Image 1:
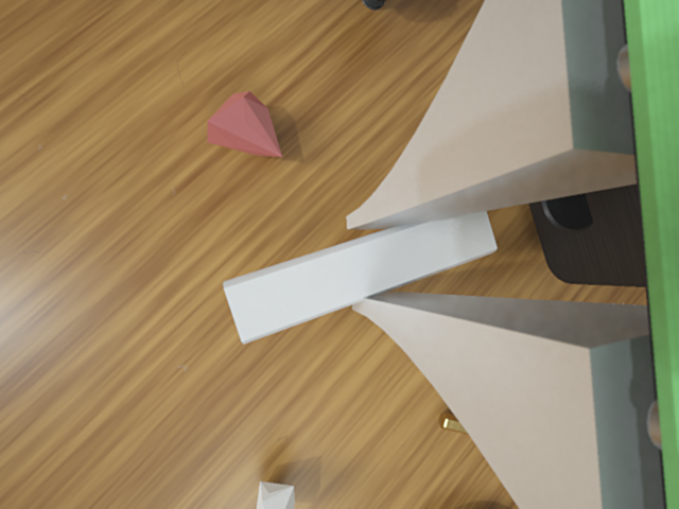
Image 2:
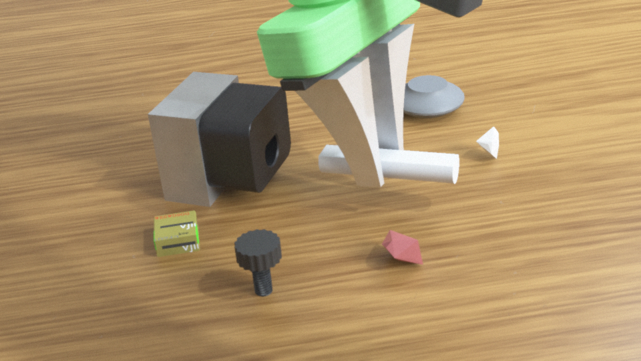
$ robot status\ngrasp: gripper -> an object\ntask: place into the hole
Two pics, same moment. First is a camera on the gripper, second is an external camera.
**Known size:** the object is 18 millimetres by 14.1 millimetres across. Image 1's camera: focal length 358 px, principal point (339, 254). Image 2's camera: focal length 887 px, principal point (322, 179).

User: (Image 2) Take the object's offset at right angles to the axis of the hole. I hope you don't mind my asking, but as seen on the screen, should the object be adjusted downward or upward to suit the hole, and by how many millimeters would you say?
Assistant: Upward, 1.3 mm
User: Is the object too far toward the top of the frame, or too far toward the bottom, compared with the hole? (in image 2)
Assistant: Too far toward the bottom
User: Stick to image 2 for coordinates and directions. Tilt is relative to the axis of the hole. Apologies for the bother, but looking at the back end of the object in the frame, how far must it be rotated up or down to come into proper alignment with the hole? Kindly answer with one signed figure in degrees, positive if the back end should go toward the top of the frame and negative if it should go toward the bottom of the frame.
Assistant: -2°
